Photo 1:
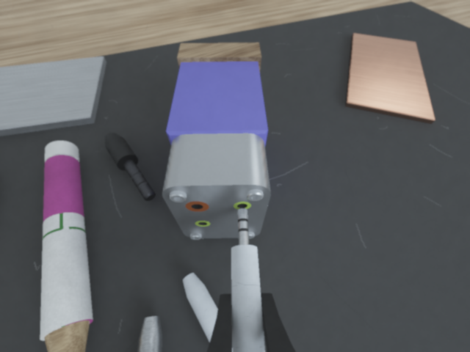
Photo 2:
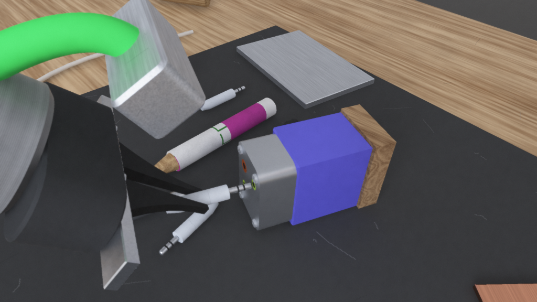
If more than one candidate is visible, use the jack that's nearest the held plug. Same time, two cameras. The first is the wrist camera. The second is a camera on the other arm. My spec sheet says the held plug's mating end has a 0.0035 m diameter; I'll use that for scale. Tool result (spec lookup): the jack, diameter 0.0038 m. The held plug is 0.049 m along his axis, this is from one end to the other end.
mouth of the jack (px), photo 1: [242, 205]
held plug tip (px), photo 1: [242, 209]
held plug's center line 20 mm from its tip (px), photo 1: [245, 268]
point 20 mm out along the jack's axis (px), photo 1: [244, 263]
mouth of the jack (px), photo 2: [253, 184]
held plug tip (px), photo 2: [251, 185]
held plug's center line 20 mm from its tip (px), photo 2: [217, 194]
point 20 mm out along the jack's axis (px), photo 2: [219, 193]
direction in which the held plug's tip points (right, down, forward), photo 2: [0.93, -0.23, 0.30]
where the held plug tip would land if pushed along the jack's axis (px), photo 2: [253, 184]
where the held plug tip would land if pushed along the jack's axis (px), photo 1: [242, 205]
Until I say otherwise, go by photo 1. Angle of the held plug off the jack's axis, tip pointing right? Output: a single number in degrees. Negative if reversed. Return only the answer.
0
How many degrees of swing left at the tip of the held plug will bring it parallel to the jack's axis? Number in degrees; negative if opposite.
0
